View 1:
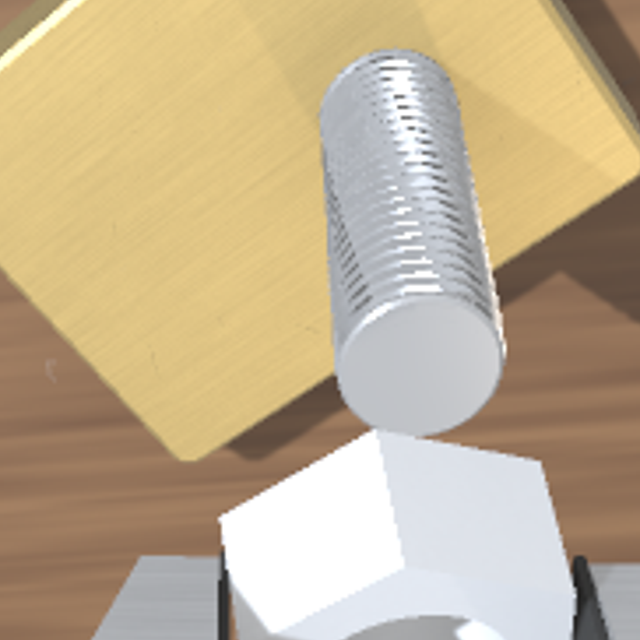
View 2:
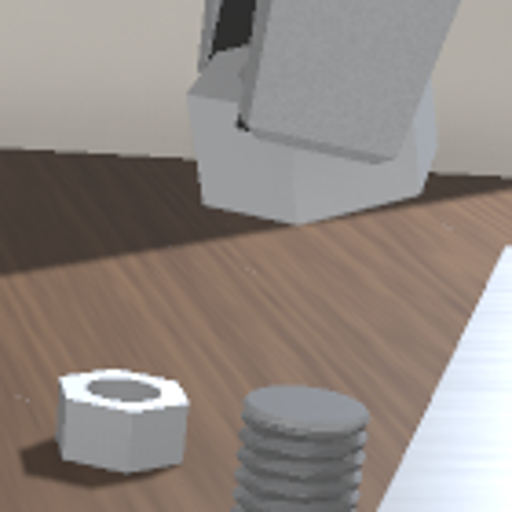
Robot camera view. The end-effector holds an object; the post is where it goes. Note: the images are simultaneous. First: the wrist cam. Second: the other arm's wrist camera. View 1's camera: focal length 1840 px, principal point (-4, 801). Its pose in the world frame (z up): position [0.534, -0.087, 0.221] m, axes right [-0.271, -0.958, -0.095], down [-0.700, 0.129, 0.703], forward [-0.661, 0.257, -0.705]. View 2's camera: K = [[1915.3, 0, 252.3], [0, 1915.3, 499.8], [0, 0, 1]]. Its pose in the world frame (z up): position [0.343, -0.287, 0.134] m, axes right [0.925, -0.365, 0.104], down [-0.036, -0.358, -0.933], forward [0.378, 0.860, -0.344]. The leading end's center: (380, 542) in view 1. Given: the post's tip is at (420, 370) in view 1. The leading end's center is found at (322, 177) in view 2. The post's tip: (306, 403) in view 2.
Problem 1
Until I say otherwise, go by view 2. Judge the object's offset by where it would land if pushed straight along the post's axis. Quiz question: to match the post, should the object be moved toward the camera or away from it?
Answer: Toward it
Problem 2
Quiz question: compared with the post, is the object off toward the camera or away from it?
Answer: Away from it
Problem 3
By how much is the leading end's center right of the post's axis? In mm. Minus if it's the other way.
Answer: -1.3
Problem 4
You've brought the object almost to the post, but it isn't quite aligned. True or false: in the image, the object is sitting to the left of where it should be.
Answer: True
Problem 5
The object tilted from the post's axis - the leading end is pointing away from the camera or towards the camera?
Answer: away
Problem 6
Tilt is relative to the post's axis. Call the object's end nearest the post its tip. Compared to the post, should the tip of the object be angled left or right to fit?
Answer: Left.
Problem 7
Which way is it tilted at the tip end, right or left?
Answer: right
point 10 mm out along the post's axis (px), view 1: (427, 429)
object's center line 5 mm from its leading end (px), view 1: (389, 589)
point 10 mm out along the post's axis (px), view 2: (316, 323)
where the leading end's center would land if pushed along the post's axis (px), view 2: (297, 391)
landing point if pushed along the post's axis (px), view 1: (365, 372)
